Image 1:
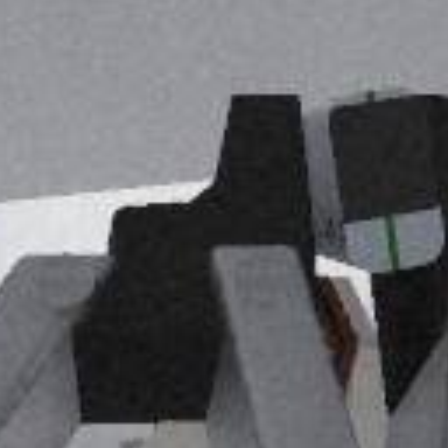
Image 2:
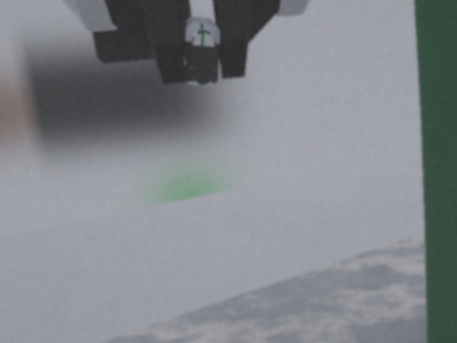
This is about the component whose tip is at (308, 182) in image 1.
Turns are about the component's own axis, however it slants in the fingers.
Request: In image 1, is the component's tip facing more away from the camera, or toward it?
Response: away
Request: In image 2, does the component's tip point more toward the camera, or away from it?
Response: toward
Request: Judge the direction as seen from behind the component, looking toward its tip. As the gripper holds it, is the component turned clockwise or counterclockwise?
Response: counterclockwise
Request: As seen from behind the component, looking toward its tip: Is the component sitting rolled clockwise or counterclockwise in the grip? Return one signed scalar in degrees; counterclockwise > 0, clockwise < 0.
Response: 9
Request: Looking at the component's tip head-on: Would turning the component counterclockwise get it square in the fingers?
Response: yes
